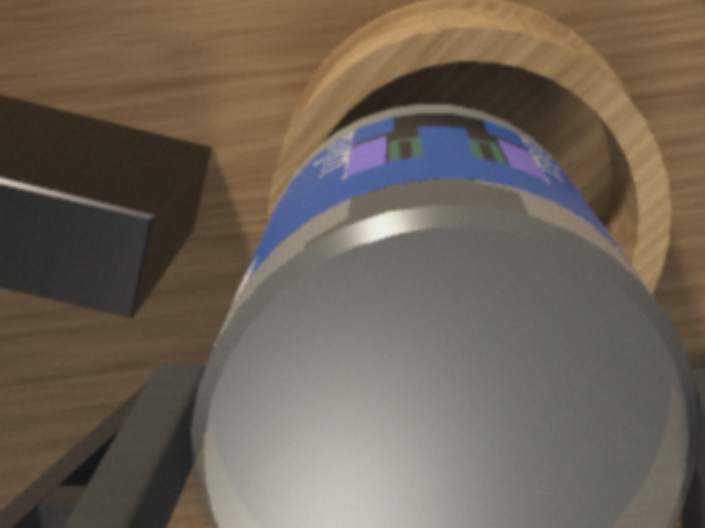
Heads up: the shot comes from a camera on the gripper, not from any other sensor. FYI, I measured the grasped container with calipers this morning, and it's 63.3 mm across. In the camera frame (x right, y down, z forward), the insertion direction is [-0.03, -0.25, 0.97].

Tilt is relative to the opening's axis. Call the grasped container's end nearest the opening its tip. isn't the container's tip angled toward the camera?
no

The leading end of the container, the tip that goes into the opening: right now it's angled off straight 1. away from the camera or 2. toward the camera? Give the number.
1

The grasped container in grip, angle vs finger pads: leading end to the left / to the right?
Left

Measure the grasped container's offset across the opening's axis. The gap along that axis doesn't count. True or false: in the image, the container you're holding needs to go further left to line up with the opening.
False

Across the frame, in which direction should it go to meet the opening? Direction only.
right

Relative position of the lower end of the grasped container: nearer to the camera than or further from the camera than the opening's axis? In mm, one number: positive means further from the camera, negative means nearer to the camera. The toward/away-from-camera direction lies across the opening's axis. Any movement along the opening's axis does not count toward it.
3.2

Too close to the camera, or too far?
Too far.

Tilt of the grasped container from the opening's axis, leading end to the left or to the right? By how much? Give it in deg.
2° left

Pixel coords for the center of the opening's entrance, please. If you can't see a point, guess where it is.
(470, 226)

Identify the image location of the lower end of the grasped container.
(429, 259)

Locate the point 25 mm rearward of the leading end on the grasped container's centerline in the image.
(435, 313)

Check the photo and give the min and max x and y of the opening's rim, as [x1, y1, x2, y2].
[301, 62, 638, 376]

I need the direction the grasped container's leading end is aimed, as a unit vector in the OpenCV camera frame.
[-0.07, -0.20, 0.98]

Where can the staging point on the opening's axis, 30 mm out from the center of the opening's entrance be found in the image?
(478, 292)

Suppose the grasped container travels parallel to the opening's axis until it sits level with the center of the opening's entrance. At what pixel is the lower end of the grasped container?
(429, 244)

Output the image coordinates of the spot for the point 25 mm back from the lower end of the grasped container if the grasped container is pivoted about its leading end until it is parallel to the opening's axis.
(429, 320)
